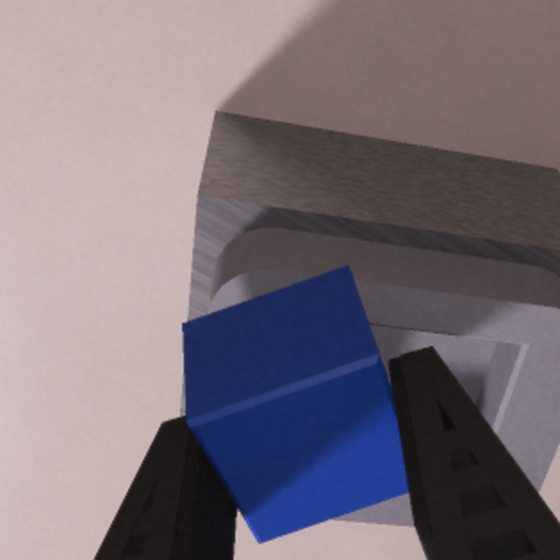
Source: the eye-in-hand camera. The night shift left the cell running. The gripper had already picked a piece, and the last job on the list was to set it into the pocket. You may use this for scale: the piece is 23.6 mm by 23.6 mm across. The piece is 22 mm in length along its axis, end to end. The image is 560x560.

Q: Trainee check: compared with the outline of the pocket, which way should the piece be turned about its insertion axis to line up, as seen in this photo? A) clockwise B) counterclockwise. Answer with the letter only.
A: A
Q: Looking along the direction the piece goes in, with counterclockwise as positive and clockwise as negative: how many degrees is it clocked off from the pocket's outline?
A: 27°
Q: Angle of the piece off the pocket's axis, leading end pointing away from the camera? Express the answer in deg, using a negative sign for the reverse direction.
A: -3
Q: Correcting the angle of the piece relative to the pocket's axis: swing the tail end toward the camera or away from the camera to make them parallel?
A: toward
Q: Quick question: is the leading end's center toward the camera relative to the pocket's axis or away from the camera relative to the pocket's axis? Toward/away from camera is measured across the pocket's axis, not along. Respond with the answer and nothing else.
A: toward
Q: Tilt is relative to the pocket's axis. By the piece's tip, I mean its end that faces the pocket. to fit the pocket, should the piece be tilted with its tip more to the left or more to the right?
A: right
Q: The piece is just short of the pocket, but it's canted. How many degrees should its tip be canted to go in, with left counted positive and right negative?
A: -7°
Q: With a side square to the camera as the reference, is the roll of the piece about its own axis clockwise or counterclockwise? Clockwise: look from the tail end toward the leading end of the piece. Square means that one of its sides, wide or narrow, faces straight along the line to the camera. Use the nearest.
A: counterclockwise
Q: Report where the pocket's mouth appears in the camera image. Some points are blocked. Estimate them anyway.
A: (425, 402)
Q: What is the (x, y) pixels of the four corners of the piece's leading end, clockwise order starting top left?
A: (188, 322), (344, 267), (386, 387), (248, 436)
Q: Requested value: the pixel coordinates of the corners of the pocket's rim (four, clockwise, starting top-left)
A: (363, 326), (523, 347), (479, 469), (334, 454)
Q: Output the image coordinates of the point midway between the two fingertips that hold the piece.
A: (310, 420)
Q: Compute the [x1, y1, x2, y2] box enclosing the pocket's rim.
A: [334, 326, 523, 469]
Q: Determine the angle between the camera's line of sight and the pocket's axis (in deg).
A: 38 deg
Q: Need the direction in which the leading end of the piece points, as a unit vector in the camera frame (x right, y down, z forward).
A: [-0.20, -0.62, 0.76]
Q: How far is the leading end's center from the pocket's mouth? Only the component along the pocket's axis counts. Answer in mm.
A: 3.8 mm
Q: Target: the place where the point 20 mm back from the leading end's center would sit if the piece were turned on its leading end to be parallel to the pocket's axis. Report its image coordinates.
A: (293, 447)
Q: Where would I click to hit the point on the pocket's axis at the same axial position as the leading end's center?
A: (428, 417)
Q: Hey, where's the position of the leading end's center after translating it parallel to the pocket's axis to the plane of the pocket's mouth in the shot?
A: (293, 342)
